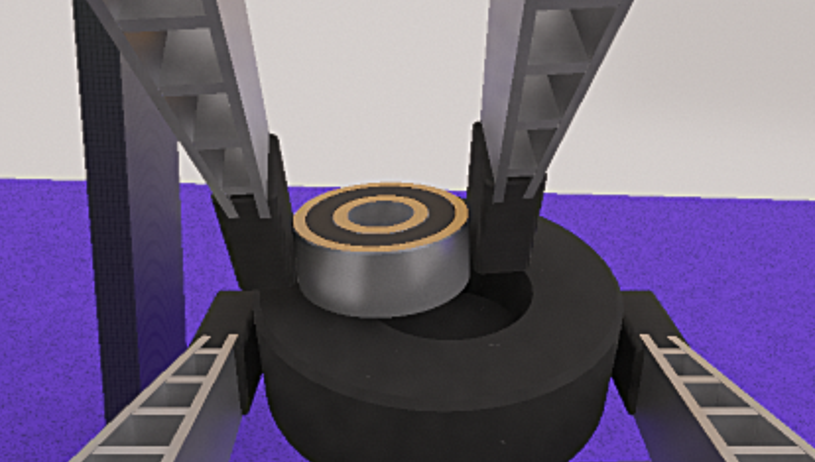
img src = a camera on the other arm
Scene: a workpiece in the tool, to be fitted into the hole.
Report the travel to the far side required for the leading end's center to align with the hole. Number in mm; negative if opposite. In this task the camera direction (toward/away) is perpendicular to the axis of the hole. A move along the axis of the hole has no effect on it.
-1.5
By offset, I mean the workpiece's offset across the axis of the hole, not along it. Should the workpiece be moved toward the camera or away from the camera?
toward the camera
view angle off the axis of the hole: 55°
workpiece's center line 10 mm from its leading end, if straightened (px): [383, 229]
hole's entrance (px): [446, 286]
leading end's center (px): [384, 273]
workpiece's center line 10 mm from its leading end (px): [381, 227]
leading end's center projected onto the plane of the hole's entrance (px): [384, 281]
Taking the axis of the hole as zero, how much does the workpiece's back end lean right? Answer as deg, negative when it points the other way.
-2
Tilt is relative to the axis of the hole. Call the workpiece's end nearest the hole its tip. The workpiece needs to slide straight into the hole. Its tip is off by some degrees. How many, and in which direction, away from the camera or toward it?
6 degrees, toward the camera.
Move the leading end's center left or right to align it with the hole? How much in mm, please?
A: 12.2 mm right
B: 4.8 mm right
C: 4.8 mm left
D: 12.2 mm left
A
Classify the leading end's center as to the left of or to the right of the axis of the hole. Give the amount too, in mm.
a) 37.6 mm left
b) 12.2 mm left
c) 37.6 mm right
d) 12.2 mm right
b
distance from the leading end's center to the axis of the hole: 12.3 mm
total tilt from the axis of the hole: 6°
